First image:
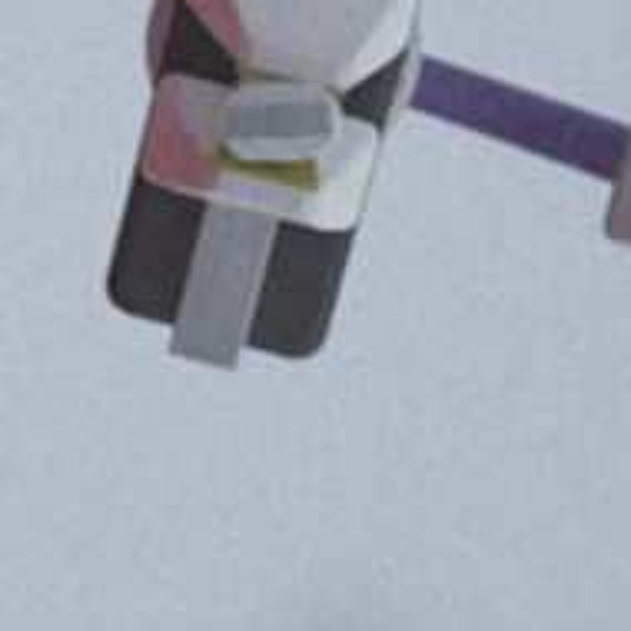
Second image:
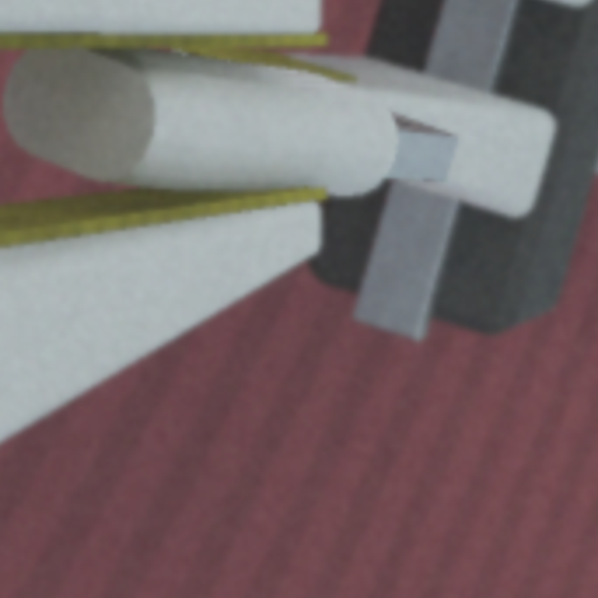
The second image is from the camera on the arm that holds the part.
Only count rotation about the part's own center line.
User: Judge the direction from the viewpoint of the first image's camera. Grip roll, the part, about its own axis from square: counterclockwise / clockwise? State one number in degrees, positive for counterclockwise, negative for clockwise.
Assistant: 17
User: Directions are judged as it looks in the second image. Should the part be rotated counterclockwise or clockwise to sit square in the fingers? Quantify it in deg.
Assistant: Counterclockwise, 17°
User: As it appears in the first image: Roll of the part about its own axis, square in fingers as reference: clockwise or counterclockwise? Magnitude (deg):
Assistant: Counterclockwise, 17°
